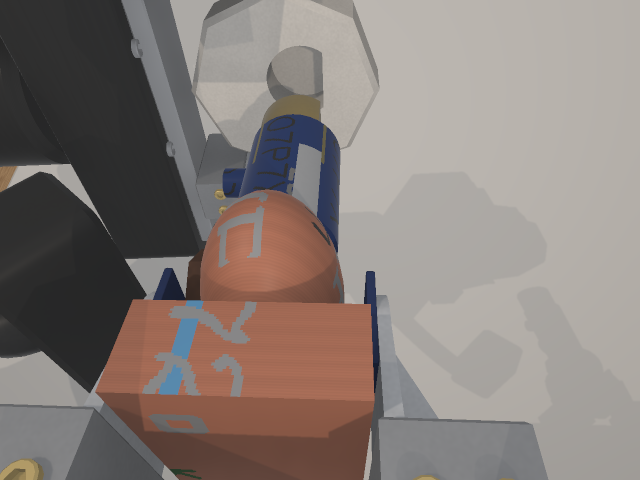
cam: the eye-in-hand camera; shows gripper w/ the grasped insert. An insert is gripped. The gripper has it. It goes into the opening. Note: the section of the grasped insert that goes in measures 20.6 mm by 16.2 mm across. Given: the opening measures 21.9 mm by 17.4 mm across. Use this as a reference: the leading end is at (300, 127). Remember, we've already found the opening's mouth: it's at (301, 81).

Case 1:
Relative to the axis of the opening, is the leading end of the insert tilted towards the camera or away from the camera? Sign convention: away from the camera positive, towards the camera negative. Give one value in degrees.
-0.3

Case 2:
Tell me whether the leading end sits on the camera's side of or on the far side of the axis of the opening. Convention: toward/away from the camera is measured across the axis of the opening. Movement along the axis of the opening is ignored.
far side

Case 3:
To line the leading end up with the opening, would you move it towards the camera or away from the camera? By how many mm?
towards, 1.2 mm

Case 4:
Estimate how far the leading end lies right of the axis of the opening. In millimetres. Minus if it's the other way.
+1.5

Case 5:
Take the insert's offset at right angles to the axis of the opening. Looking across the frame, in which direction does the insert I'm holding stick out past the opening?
To the right.
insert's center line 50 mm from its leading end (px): (280, 269)
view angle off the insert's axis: 33.0°
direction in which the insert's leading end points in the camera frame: [0.05, -0.73, 0.68]

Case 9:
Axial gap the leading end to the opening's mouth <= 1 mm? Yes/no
no
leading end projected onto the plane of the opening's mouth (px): (306, 86)
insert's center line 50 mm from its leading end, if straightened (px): (280, 268)
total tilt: 0.3°
